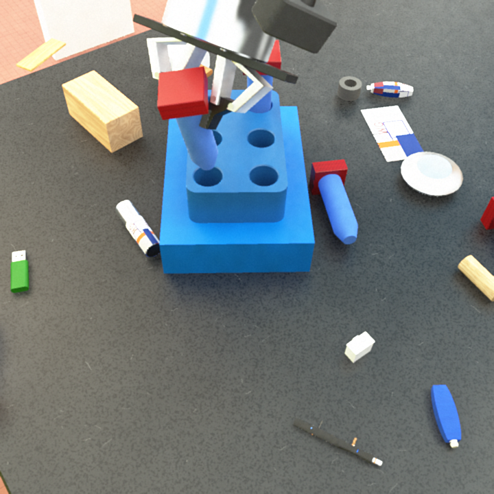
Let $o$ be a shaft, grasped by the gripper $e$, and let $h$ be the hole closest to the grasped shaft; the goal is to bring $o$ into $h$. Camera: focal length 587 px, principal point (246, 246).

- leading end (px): (207, 164)
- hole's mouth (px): (208, 175)
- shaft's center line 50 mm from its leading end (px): (194, 124)
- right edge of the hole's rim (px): (222, 174)
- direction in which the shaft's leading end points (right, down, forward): [0.15, 0.49, 0.86]
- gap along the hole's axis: 16.1 mm
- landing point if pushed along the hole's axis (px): (208, 177)

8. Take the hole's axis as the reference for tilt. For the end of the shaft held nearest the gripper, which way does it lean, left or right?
left

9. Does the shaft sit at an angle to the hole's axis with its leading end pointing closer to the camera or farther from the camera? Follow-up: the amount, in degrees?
farther, 8 degrees

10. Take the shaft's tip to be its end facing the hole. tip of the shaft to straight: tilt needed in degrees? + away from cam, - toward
-8°

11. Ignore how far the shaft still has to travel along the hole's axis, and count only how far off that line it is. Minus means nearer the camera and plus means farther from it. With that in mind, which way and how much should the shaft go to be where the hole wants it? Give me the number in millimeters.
+2.7 mm

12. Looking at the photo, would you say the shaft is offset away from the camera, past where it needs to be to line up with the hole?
No

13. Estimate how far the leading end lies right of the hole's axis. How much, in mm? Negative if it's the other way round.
0.1
